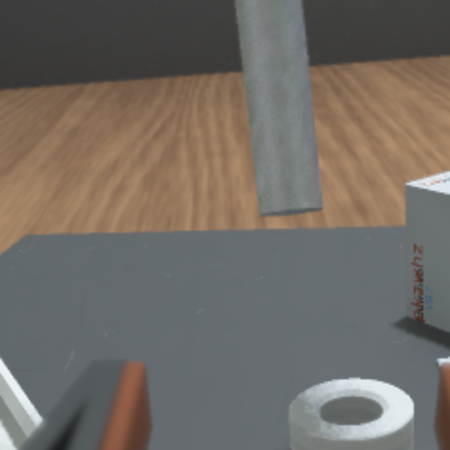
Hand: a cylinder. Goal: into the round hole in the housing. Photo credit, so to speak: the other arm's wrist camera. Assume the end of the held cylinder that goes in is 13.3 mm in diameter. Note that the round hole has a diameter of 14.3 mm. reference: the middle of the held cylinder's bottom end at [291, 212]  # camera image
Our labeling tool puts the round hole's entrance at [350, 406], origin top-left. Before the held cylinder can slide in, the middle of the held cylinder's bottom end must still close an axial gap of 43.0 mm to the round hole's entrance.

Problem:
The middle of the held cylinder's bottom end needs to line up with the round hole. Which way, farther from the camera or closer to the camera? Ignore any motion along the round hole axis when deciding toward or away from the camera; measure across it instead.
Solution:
closer
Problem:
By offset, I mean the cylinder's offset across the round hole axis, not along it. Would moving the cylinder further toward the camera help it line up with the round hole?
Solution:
Yes
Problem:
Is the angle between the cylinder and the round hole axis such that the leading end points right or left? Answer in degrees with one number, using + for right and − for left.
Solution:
3
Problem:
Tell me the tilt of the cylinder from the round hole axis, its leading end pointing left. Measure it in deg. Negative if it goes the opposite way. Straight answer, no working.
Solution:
-3
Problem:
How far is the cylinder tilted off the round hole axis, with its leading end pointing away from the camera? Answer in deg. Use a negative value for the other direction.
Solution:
-21
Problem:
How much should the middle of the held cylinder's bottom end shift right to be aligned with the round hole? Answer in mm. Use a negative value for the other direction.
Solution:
10.5
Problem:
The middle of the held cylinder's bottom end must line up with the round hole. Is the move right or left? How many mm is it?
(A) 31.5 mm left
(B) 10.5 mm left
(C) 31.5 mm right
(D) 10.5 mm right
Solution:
D
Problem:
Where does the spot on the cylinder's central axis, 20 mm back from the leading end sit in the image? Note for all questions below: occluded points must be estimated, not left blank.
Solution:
[280, 113]
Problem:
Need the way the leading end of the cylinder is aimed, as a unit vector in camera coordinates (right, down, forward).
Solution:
[0.11, 0.99, 0.10]
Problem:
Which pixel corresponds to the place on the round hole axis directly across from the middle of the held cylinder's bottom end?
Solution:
[343, 217]
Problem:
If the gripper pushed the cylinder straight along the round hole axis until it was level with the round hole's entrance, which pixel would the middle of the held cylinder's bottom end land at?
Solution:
[303, 396]
